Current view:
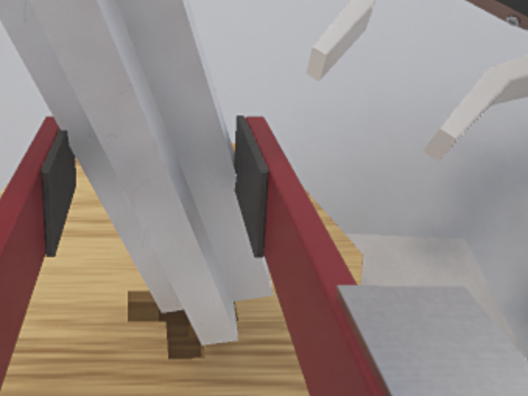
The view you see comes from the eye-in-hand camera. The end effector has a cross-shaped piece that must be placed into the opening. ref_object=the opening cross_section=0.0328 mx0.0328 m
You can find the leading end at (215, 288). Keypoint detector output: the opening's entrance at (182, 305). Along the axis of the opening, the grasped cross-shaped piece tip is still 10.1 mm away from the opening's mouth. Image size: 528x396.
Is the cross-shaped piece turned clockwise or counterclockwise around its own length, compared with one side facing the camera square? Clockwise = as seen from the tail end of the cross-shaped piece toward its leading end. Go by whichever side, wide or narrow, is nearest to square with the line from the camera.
Clockwise
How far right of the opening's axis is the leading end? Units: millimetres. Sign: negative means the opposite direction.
8.6
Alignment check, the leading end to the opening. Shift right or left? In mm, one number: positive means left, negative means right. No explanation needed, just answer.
8.6
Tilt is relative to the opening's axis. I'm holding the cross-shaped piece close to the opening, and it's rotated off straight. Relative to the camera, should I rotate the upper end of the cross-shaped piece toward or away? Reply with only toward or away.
away
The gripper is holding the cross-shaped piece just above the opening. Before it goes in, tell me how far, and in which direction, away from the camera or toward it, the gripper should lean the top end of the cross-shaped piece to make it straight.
6 degrees, away from the camera
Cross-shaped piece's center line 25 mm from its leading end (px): (193, 238)
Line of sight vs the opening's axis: 32 degrees
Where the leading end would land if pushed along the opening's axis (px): (210, 308)
